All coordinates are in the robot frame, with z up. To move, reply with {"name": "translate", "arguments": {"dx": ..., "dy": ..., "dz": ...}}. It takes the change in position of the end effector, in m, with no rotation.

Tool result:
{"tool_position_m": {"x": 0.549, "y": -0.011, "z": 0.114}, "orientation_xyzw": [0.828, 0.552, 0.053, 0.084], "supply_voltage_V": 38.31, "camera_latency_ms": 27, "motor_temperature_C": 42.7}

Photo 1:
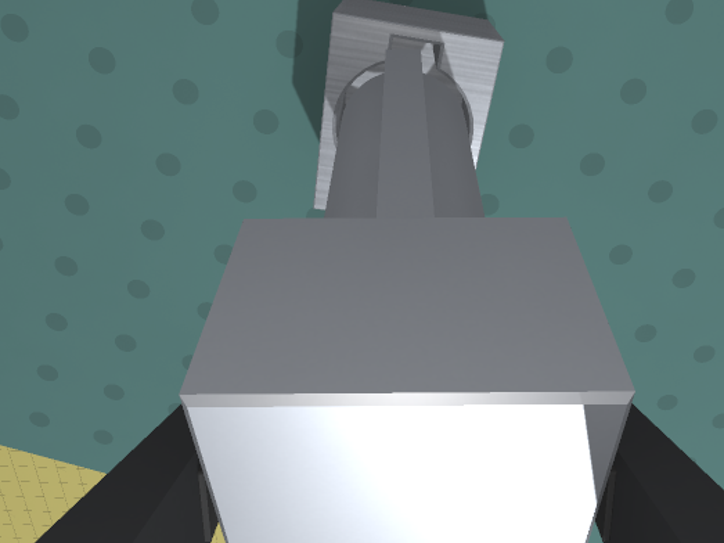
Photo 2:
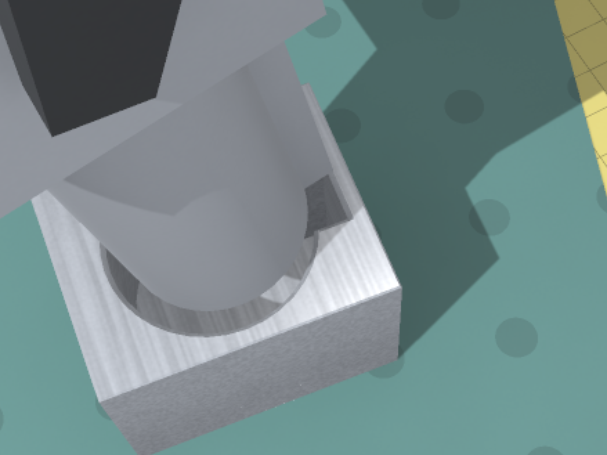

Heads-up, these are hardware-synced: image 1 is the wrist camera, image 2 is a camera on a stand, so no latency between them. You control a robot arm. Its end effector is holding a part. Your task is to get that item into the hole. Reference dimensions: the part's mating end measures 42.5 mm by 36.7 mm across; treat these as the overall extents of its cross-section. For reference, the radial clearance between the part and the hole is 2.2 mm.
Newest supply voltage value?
38.31 V
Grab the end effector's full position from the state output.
{"x": 0.549, "y": -0.011, "z": 0.114}
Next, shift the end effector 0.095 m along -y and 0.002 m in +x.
{"name": "translate", "arguments": {"dx": 0.002, "dy": -0.095, "dz": 0.000}}
